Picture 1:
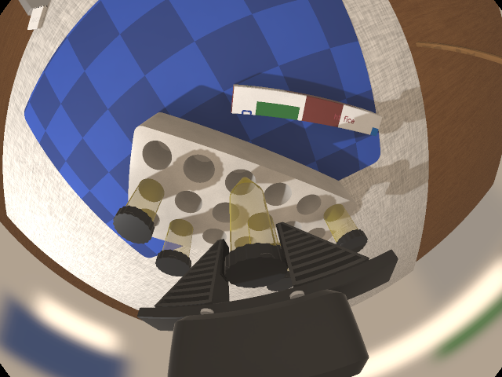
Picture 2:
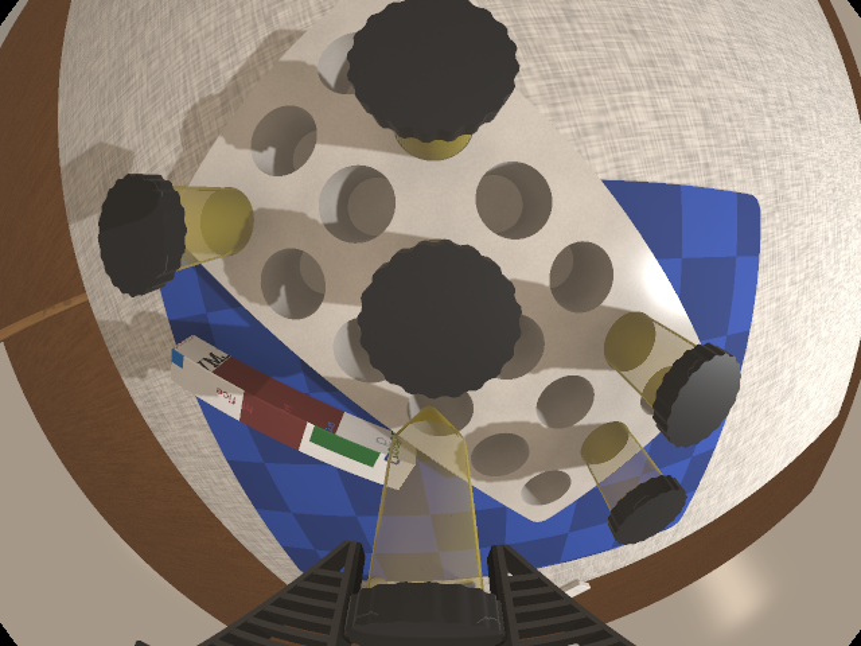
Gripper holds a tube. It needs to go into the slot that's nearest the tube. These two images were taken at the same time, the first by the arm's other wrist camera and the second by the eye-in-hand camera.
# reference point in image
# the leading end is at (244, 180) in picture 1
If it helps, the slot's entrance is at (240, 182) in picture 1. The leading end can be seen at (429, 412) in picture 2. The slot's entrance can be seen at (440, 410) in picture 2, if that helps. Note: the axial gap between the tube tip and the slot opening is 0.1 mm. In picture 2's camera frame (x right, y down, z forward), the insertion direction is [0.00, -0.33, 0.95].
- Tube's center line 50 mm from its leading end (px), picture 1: (250, 224)

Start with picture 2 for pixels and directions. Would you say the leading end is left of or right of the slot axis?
Left

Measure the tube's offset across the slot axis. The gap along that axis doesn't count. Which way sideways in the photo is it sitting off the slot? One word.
left
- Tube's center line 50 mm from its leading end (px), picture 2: (426, 517)
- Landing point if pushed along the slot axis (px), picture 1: (244, 180)
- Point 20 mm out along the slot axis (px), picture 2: (441, 443)
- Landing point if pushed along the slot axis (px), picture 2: (429, 412)

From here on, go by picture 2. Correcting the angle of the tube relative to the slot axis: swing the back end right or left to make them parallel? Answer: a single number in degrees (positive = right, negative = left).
0
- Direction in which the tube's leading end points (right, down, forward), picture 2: [0.00, -0.33, 0.95]
